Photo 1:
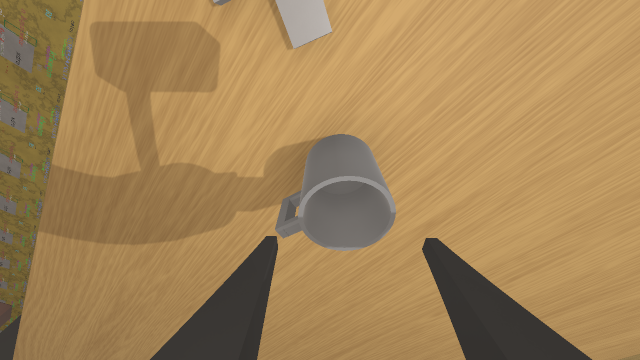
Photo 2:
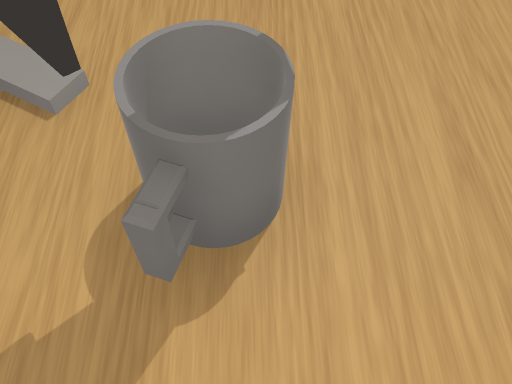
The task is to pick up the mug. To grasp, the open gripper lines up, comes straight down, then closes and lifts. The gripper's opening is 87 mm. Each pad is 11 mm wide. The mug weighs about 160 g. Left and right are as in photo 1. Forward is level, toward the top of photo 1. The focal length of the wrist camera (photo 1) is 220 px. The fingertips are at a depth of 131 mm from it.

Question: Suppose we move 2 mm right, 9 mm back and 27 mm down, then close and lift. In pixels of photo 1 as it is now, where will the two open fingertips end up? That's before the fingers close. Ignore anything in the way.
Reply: (288, 221) and (409, 222)

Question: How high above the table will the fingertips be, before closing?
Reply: 76 mm

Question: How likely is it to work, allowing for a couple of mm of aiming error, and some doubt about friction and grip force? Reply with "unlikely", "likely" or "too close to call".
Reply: too close to call

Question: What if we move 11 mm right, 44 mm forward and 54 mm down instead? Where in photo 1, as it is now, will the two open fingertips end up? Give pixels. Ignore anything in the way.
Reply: (300, 138) and (424, 139)

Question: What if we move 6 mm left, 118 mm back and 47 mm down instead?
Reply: (291, 286) and (373, 287)

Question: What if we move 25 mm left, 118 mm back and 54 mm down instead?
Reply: (274, 279) and (354, 280)

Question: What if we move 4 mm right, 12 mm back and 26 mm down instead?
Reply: (290, 226) and (411, 227)

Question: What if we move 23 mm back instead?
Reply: (280, 265) and (415, 267)

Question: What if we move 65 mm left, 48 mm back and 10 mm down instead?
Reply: (200, 274) and (316, 276)

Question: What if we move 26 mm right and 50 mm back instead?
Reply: (321, 291) and (443, 293)

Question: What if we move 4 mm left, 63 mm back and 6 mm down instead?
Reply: (282, 293) and (395, 295)
